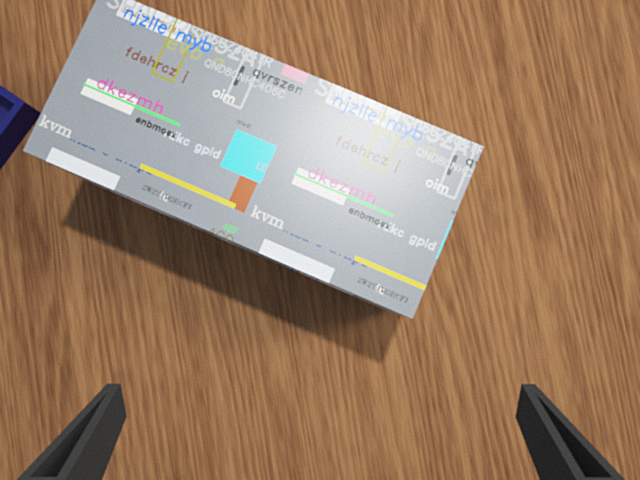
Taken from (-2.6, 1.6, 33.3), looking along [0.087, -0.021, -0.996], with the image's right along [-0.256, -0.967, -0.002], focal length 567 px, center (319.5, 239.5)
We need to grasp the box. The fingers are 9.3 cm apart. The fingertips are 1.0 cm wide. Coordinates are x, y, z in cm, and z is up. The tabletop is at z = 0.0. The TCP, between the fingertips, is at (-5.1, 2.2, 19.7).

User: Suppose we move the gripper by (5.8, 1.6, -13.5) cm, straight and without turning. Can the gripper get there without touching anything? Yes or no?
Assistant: No

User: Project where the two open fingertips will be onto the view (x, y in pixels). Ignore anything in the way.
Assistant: (160, 236) and (353, 236)

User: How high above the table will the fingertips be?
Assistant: 6.2 cm

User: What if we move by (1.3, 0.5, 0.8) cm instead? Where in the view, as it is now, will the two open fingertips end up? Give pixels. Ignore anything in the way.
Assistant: (75, 354) and (490, 354)

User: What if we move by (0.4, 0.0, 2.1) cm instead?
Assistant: (82, 398) and (547, 398)

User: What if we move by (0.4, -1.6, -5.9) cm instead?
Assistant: (225, 342) and (499, 342)

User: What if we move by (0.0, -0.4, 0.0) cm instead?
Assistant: (139, 395) and (534, 396)

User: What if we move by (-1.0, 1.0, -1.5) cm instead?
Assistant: (112, 438) and (471, 438)

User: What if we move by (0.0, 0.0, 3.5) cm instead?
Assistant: (54, 438) and (587, 439)

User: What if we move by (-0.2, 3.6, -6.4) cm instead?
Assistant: (86, 397) and (354, 397)
